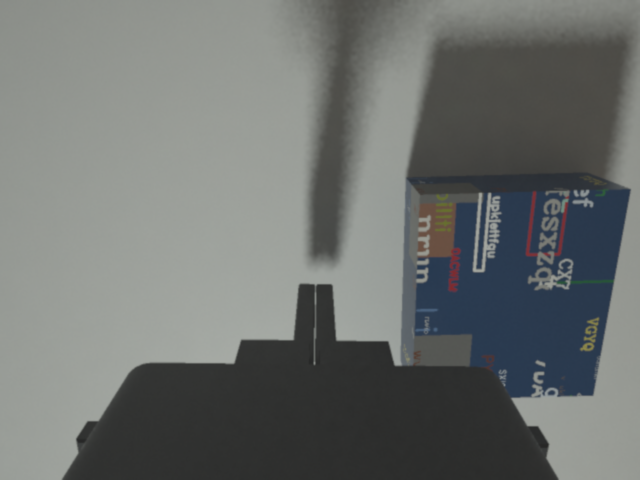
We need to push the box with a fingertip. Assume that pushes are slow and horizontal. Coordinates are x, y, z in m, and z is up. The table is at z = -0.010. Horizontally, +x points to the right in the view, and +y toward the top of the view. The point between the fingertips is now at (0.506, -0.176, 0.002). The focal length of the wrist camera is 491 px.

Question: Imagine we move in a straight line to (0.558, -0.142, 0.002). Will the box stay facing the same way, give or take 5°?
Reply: No.
